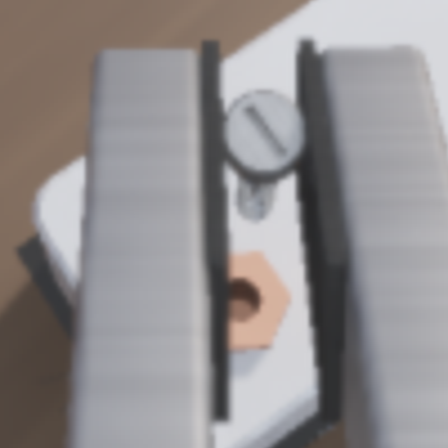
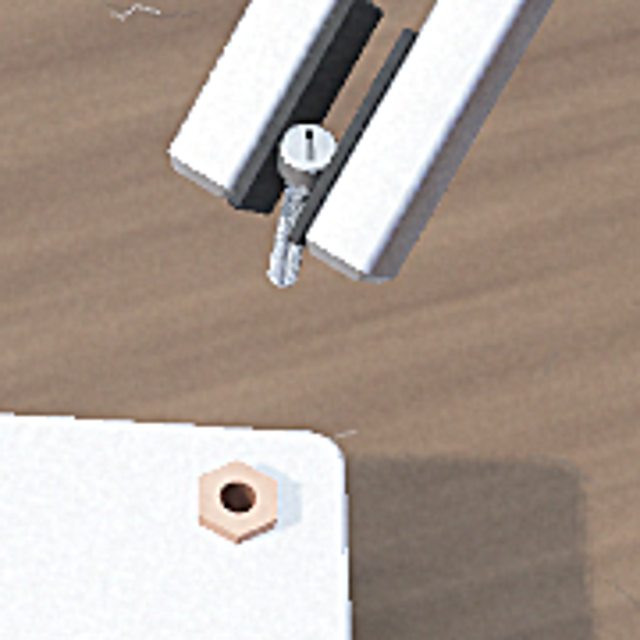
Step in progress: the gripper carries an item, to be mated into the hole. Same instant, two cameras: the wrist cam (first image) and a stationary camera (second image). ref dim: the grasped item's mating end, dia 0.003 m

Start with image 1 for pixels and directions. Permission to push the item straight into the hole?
Yes. It's lined up and straight, so slide it straight in.
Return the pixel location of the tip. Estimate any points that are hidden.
(254, 202)
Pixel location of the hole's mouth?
(239, 299)
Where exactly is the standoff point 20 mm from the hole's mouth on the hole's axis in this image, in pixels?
(245, 261)
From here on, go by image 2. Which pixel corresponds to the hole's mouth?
(237, 497)
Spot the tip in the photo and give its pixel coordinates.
(282, 275)
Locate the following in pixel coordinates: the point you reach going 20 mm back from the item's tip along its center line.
(307, 156)
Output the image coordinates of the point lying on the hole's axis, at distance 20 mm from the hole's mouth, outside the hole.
(256, 404)
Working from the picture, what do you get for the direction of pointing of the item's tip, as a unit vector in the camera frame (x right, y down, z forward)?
[-0.25, 0.44, 0.86]
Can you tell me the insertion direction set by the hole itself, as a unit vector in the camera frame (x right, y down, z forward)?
[-0.24, 0.44, 0.87]
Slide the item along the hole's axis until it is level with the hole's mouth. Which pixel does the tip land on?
(238, 497)
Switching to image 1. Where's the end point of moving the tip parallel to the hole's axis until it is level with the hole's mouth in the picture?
(239, 299)
